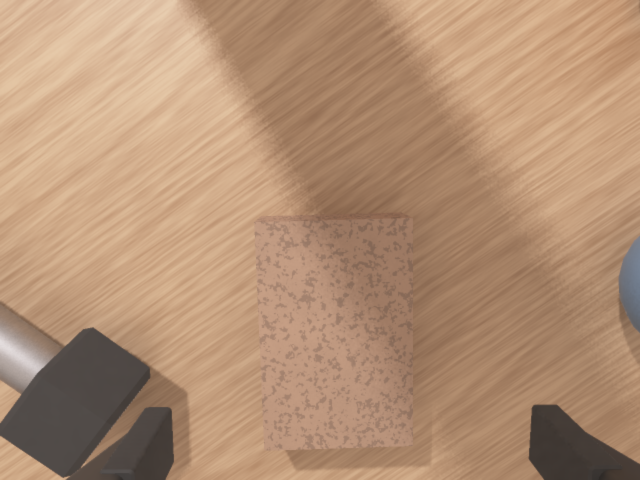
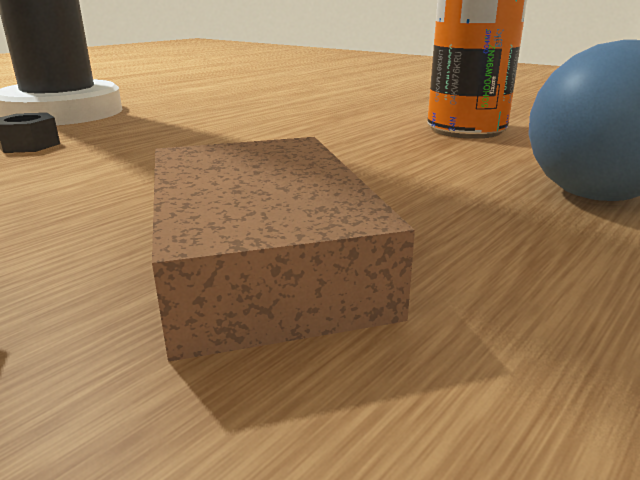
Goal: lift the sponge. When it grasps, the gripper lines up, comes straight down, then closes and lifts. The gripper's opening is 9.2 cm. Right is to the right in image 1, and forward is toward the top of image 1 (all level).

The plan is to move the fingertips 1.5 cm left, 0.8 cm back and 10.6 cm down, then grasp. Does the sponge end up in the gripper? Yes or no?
No

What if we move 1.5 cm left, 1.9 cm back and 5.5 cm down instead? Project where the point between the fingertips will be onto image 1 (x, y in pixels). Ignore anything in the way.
(300, 403)

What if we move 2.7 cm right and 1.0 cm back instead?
(453, 470)

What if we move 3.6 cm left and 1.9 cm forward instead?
(208, 363)

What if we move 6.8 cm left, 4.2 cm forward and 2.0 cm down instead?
(108, 260)

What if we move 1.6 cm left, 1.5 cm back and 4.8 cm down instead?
(295, 402)

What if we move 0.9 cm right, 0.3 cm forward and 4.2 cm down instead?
(370, 359)

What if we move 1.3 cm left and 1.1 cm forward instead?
(303, 394)
